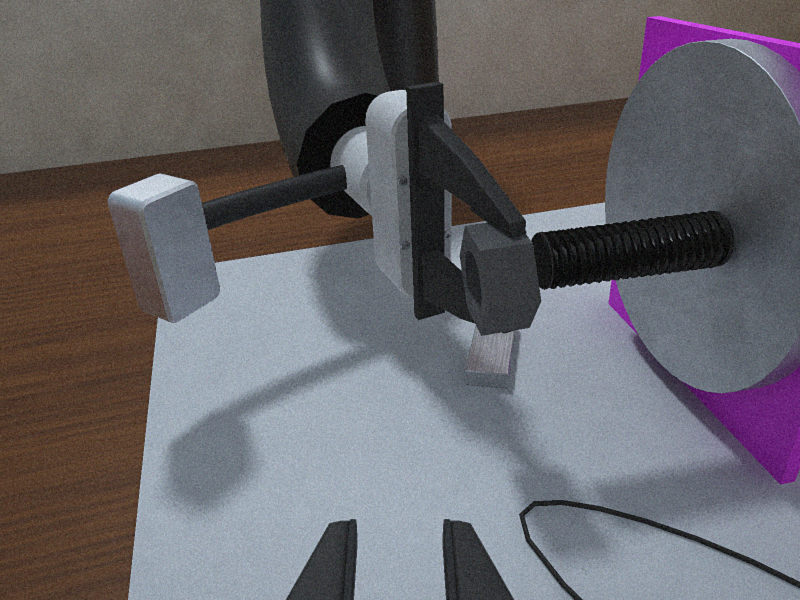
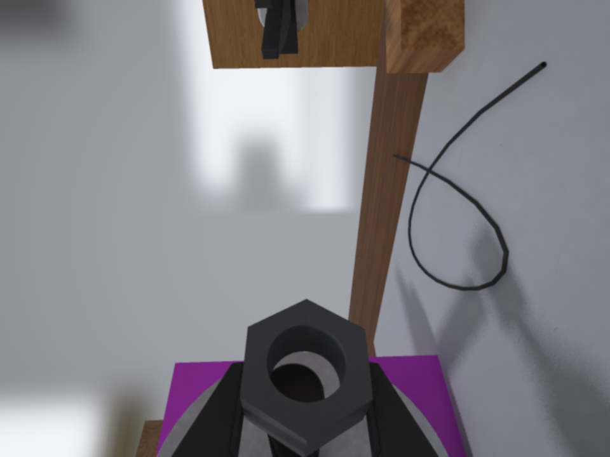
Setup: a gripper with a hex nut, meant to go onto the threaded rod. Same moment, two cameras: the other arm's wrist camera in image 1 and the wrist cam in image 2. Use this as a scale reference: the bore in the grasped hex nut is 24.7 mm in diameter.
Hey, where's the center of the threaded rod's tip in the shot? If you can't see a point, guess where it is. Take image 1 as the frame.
(539, 261)

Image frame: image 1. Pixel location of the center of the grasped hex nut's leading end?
(522, 273)

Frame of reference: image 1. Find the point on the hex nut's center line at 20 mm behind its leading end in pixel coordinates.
(473, 280)

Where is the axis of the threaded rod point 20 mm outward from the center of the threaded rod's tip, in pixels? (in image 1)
(491, 267)

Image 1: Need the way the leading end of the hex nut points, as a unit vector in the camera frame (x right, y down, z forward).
[0.98, -0.15, 0.10]

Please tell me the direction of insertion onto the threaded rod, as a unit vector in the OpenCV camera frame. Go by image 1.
[0.98, -0.13, 0.14]

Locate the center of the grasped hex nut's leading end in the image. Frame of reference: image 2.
(304, 385)

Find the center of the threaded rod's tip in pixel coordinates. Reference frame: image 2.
(292, 393)

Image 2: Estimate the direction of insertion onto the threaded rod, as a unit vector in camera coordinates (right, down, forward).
[0.00, 0.69, 0.72]

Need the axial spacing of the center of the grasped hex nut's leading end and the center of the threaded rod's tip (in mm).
6.8 mm

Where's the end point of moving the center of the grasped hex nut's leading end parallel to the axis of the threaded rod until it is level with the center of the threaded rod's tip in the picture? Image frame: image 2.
(304, 392)

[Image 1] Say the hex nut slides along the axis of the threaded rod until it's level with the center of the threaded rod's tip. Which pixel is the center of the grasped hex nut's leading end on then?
(538, 271)

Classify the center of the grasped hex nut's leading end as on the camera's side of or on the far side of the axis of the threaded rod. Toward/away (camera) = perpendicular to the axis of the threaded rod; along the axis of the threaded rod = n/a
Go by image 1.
Far side

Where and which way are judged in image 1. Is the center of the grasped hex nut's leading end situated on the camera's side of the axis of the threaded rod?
No

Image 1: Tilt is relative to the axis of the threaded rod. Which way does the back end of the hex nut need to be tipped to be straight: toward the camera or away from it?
The back end needs to be tipped toward the camera.

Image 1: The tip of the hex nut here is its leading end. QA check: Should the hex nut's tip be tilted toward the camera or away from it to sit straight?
The tip should be tilted 2° away from the camera.
